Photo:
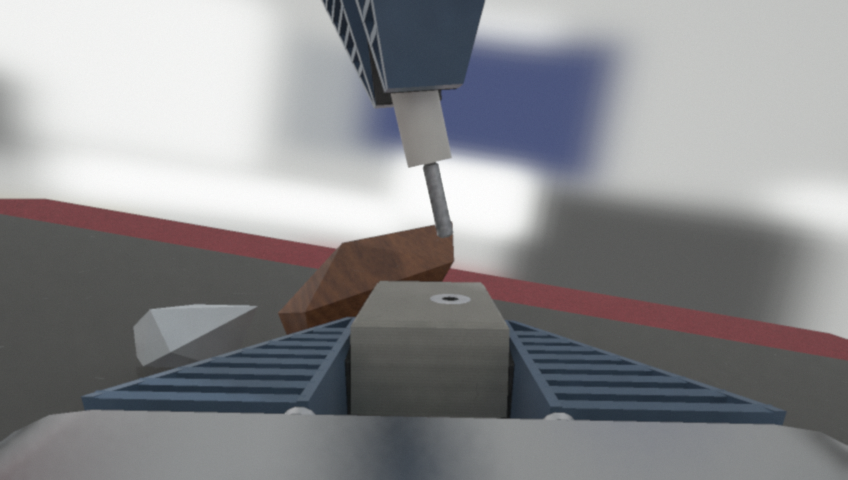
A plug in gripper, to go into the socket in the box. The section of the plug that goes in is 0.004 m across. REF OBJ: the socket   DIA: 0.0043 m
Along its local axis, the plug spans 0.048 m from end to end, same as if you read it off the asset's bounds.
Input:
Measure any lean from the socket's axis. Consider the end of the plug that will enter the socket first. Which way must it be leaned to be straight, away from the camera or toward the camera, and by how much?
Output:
Toward the camera, 5°
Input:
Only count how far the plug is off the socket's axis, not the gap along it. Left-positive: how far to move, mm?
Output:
-1.3 mm
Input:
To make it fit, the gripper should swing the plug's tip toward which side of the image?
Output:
Left
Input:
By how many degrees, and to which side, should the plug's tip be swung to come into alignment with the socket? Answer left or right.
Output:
13 degrees, left
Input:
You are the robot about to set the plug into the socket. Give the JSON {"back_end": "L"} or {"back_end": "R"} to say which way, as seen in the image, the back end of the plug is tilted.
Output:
{"back_end": "L"}
